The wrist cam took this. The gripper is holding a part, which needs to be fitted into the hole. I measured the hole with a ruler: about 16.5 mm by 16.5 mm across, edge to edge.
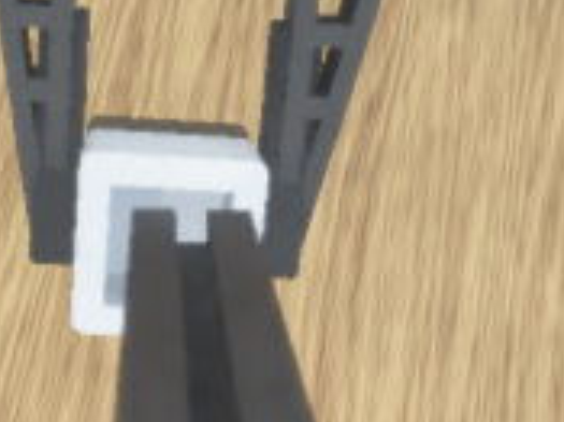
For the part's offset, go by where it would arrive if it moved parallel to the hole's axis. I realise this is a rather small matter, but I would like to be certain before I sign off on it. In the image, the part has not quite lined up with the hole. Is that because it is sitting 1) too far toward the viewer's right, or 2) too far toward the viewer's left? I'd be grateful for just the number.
1
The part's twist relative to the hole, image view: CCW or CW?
CCW
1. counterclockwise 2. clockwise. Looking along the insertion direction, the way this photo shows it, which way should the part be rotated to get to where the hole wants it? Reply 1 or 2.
2
